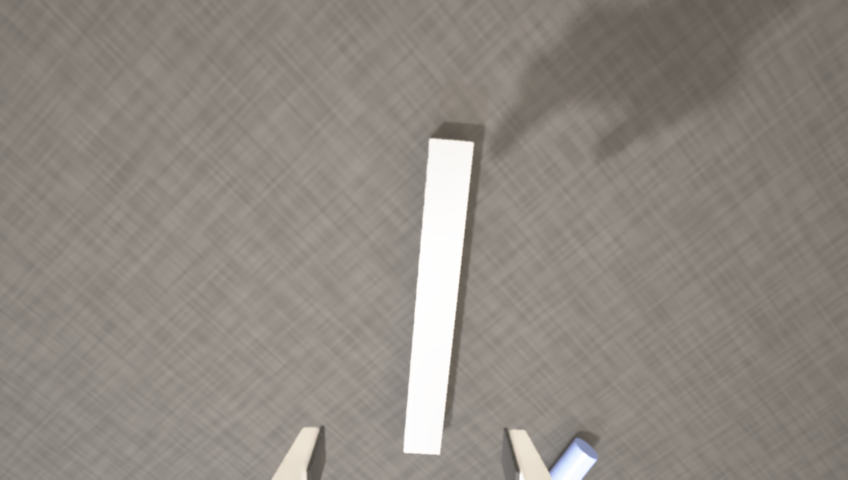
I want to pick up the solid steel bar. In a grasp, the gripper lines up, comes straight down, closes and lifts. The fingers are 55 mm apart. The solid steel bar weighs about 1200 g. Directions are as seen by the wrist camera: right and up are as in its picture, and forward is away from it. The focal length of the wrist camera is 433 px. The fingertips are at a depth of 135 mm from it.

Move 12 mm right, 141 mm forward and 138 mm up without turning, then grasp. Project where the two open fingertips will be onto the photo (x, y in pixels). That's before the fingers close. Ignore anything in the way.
(394, 121) and (481, 123)

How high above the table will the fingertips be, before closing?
13 mm

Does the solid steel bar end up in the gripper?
No
